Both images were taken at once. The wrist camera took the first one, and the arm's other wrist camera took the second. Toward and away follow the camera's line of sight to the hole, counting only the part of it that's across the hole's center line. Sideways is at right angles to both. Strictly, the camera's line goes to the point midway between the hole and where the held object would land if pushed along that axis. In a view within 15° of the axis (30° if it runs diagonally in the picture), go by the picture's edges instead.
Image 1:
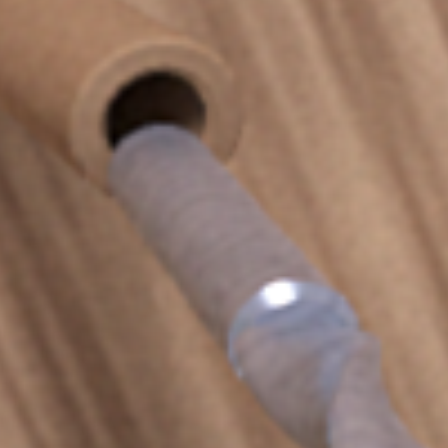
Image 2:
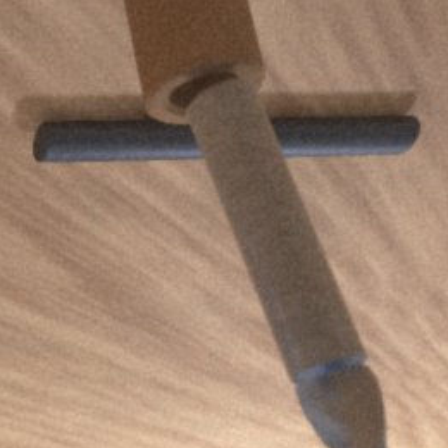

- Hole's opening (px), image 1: [158, 123]
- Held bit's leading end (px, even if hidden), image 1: [157, 170]
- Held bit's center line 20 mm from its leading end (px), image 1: [245, 281]
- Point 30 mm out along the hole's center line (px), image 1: [387, 279]
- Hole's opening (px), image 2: [204, 95]
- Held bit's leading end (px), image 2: [218, 95]
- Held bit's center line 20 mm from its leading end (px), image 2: [293, 282]
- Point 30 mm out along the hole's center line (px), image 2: [268, 386]
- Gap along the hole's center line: 0.002 m
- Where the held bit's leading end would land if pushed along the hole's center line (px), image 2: [214, 79]
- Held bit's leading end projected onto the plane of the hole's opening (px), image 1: [146, 162]
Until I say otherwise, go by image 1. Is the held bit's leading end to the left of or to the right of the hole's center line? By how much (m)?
0.001 m left
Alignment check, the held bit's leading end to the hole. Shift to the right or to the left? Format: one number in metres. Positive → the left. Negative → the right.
-0.001
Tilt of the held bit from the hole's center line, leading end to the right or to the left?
Right
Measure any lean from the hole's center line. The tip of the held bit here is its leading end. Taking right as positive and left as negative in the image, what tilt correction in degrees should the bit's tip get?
-8°
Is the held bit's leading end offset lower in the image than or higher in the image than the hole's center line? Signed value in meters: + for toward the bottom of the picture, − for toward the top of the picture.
0.003
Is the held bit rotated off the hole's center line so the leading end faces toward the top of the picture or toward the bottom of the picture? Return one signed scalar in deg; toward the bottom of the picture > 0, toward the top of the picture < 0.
-1
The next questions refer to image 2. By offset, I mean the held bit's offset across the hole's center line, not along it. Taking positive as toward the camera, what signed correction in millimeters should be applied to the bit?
-2 mm
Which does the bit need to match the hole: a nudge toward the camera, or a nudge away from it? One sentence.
It needs a nudge away from the camera.
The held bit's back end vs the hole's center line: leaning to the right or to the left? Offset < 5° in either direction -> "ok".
Right
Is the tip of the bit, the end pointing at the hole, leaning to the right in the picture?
No
